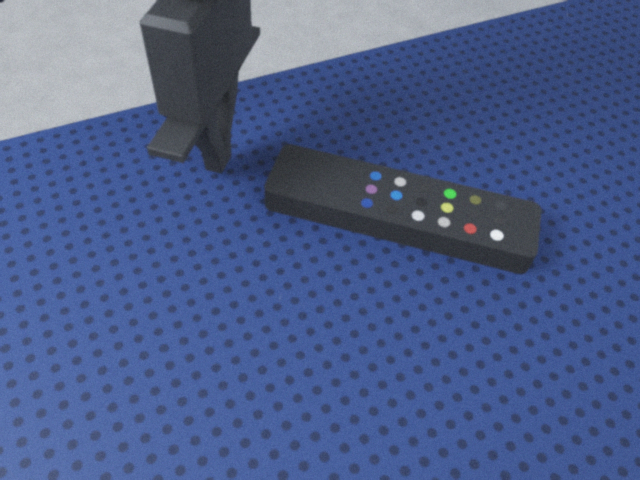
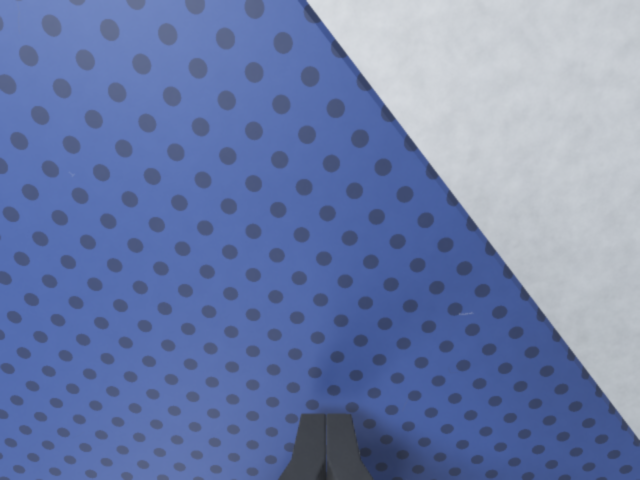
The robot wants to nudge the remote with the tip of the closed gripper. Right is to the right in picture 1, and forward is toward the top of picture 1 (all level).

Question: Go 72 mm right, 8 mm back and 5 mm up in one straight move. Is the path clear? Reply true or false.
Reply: false
